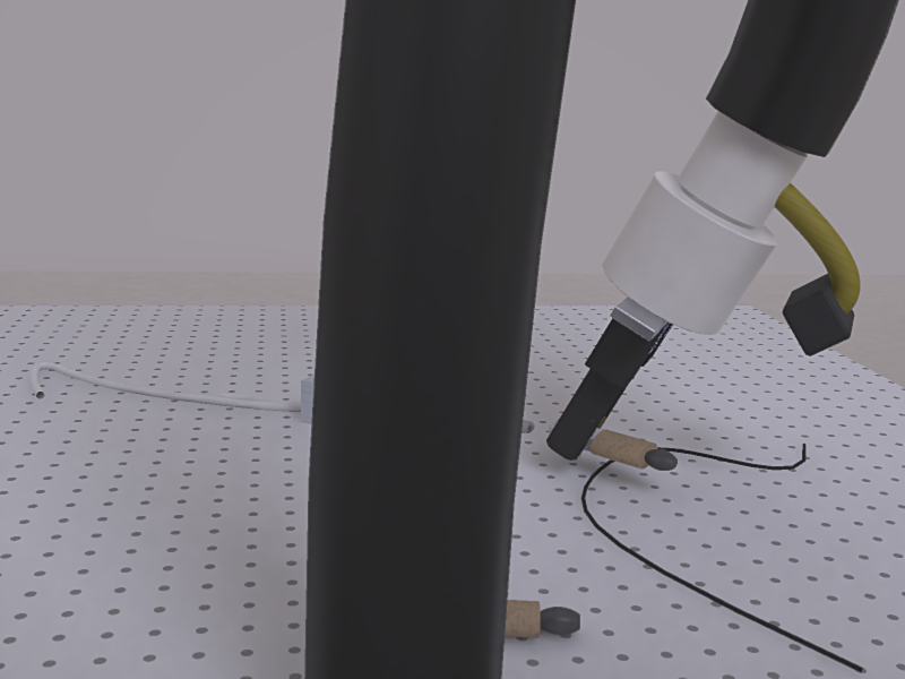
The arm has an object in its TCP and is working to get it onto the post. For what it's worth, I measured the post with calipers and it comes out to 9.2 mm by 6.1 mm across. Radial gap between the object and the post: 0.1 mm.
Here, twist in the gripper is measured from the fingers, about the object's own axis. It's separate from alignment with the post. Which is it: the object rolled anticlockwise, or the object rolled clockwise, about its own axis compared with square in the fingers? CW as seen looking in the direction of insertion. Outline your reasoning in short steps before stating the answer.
Across its leading end, its midline runs from [556, 419] to [558, 438]
Square in the fingers, that would run from [558, 418] to [557, 439]
So it's rolled about 15° anticlockwise
So: Anticlockwise
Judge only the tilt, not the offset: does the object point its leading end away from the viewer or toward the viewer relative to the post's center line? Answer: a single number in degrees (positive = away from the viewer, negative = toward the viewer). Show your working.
If it were straight, the object would be seen about 75° from end-on
It's seen about 55° from end-on
Its tail end leans 75 - 55 = 20° toward the viewer, so its leading end points away from the viewer
So: 20
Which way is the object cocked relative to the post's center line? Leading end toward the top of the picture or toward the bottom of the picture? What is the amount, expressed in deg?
Up, 6°
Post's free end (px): [532, 427]
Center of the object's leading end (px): [557, 429]
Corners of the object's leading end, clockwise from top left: [548, 426], [564, 413], [566, 432], [550, 444]
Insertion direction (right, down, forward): [-0.92, -0.13, 0.36]
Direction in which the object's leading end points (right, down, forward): [-0.73, -0.18, 0.66]
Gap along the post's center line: 13.6 mm
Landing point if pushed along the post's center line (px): [535, 425]
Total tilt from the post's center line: 21°
